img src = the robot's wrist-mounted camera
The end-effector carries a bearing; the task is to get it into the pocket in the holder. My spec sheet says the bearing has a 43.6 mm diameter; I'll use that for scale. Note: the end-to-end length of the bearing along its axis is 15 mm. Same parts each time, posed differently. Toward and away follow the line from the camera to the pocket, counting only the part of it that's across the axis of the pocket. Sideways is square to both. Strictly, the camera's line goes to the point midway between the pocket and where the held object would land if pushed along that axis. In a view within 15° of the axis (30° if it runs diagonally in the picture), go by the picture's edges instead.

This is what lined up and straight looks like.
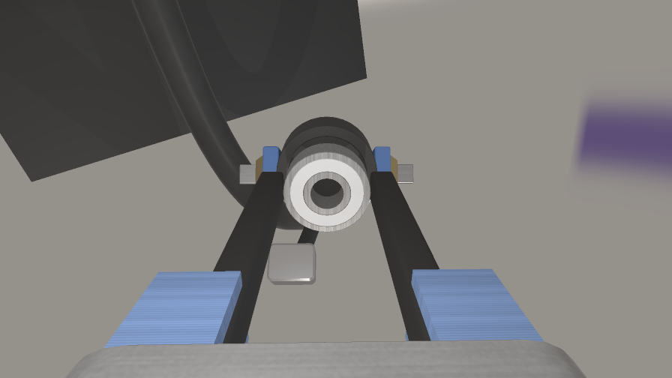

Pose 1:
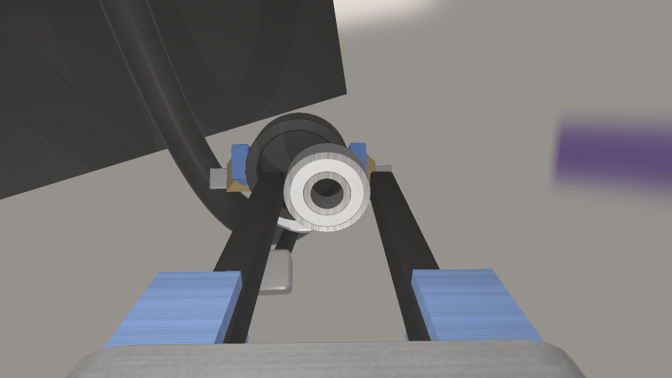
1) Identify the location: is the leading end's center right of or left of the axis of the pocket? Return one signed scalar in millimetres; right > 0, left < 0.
14.5
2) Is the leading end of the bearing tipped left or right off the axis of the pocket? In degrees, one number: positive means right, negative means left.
3
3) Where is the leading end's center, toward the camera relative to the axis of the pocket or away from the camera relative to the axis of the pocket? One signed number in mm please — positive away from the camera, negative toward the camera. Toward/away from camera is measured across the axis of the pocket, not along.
5.6
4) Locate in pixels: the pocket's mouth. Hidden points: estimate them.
(299, 172)
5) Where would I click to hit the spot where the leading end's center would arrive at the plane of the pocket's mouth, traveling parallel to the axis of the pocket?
(326, 181)

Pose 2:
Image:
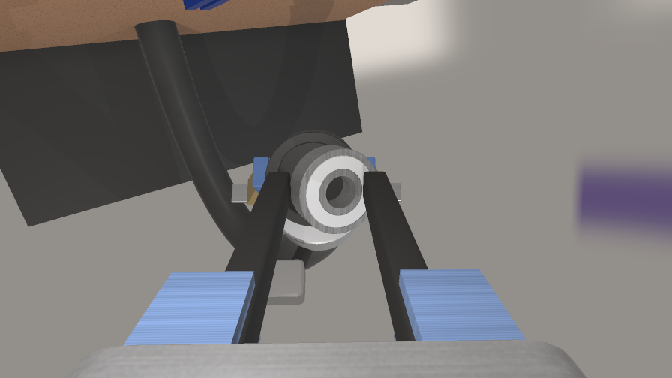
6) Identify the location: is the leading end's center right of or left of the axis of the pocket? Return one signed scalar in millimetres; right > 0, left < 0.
8.8
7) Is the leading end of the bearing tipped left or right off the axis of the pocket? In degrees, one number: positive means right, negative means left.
-23
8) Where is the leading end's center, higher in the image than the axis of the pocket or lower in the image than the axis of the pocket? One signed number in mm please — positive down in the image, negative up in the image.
-1.1
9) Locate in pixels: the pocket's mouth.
(313, 180)
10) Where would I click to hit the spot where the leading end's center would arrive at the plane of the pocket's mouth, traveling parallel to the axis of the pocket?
(329, 179)

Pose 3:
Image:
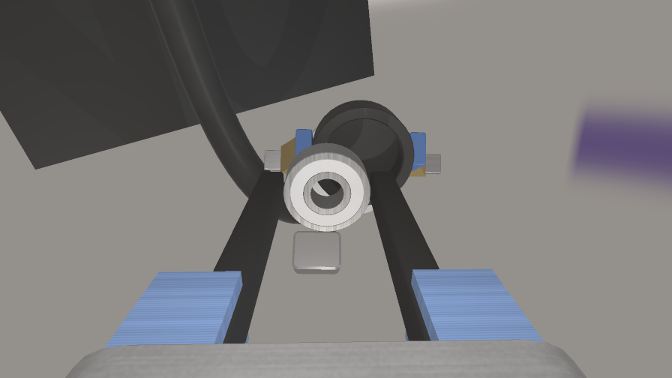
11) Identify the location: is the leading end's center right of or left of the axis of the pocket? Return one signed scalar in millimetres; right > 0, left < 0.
-21.2
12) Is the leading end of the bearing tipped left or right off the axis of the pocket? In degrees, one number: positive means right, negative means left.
-1
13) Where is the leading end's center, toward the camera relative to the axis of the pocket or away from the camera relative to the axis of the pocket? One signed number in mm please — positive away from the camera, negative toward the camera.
6.8
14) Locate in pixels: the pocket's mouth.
(362, 159)
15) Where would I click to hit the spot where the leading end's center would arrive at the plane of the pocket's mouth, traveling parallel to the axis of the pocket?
(326, 176)

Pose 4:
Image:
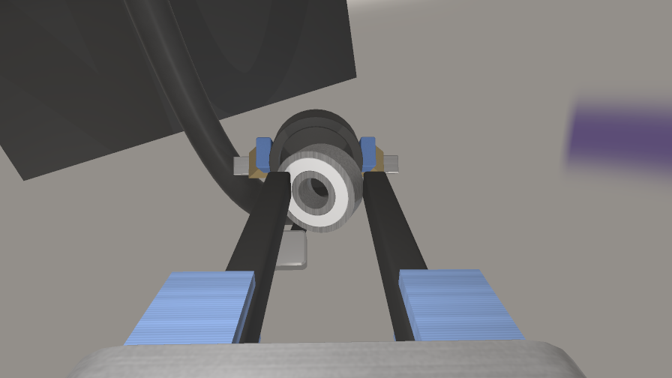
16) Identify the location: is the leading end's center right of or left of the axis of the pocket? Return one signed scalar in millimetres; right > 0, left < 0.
4.7
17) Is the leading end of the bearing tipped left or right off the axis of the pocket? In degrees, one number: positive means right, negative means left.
24
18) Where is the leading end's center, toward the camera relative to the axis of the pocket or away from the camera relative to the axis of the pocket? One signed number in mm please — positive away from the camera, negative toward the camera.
1.7
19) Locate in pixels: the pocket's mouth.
(316, 163)
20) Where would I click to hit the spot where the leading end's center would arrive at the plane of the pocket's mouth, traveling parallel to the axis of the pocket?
(324, 165)

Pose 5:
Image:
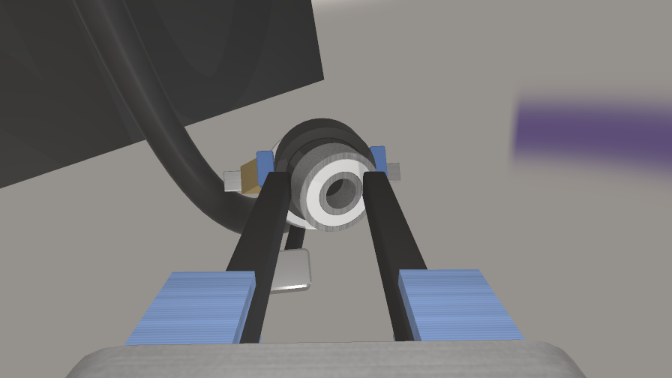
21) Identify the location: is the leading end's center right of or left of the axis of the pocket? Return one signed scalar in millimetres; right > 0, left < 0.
0.3
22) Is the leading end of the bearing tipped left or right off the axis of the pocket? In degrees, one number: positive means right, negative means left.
-13
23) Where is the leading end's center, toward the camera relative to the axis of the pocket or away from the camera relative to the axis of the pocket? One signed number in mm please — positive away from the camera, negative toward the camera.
-0.2
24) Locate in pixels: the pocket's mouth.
(326, 177)
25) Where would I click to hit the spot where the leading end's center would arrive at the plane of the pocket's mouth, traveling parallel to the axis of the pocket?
(327, 177)

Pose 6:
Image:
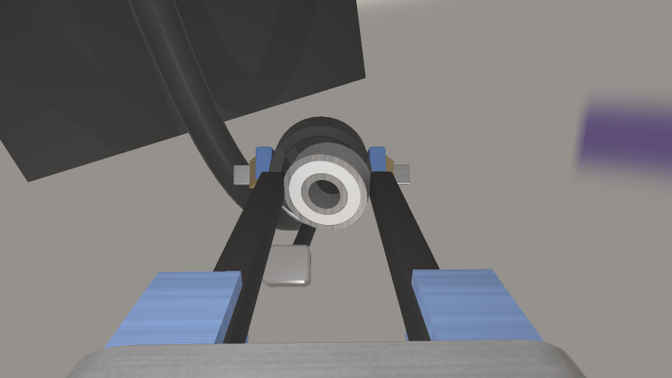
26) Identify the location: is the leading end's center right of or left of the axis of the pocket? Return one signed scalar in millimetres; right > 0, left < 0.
5.5
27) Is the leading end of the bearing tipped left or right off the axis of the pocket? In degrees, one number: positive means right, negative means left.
13
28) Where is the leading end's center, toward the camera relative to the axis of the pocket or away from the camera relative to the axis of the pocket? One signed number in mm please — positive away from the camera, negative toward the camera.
-0.4
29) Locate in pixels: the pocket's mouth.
(320, 176)
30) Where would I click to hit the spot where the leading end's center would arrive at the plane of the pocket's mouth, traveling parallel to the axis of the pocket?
(330, 175)

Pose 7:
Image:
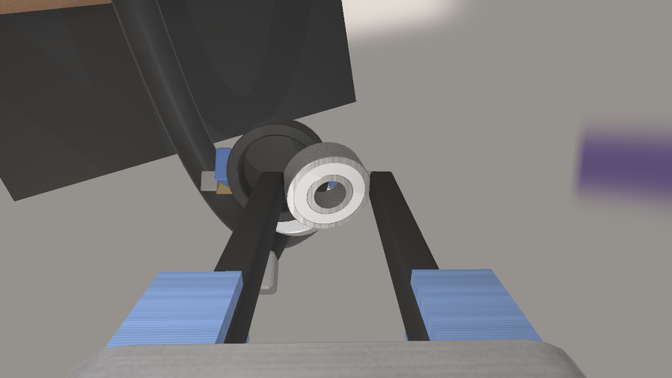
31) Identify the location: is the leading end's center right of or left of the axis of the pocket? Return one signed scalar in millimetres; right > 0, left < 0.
24.5
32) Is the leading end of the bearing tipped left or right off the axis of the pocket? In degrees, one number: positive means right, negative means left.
-16
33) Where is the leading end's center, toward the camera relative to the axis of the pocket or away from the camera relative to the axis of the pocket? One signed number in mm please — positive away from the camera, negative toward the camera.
-7.0
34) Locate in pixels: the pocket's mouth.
(277, 175)
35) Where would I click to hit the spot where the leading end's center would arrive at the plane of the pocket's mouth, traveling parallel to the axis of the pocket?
(323, 174)
